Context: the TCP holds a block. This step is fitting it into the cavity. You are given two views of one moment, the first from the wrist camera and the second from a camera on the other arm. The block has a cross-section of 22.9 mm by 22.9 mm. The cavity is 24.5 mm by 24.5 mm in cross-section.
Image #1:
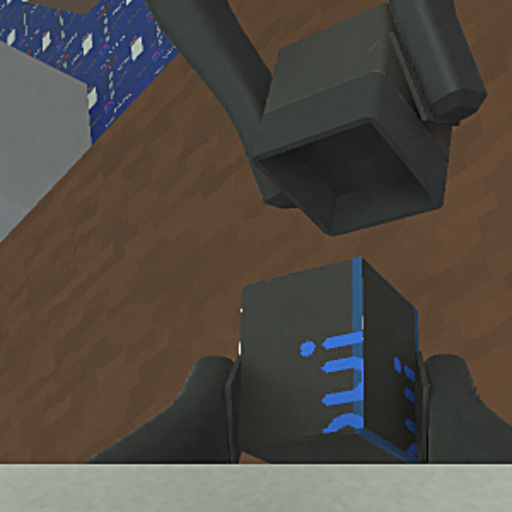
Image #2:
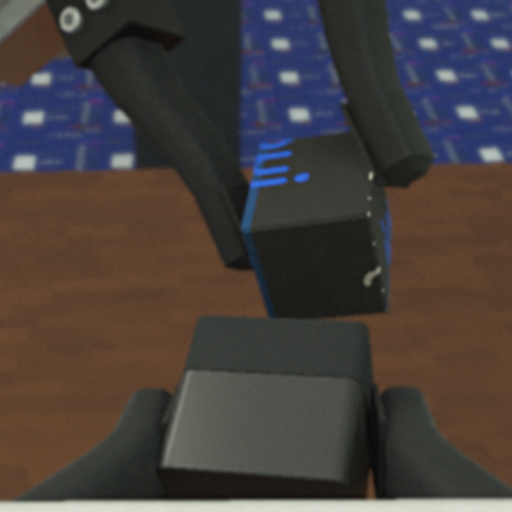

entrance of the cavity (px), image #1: [348, 182]
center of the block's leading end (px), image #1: [332, 296]
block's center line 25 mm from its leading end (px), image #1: [331, 432]
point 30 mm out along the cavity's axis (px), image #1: [323, 322]
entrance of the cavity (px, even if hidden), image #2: [291, 370]
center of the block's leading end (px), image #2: [316, 273]
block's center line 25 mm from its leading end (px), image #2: [326, 195]
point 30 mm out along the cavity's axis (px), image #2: [316, 239]
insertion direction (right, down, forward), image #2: [-0.16, 0.80, -0.58]
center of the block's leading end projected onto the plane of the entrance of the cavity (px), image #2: [297, 378]
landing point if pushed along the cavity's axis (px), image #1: [350, 190]
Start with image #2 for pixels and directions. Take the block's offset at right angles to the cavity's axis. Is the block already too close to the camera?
No
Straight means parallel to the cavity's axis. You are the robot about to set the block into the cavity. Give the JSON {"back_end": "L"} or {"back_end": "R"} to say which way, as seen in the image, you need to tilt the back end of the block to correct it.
{"back_end": "R"}
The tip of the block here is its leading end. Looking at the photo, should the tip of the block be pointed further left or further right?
It should be pointed further left.
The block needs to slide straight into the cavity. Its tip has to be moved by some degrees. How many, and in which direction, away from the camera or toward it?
9 degrees, away from the camera.
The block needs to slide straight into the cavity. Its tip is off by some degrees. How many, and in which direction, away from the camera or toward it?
9 degrees, toward the camera.
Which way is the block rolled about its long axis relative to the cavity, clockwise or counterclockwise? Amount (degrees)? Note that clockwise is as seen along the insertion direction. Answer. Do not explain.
clockwise, 6°
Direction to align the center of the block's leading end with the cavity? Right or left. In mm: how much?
left, 1.3 mm
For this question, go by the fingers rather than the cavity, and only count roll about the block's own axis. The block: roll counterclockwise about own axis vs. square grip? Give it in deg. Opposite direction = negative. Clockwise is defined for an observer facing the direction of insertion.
+26
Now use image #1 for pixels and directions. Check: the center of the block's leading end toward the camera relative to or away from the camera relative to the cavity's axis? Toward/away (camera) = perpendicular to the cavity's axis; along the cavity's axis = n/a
away
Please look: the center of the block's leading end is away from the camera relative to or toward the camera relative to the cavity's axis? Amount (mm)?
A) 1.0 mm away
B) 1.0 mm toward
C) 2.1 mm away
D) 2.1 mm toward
C
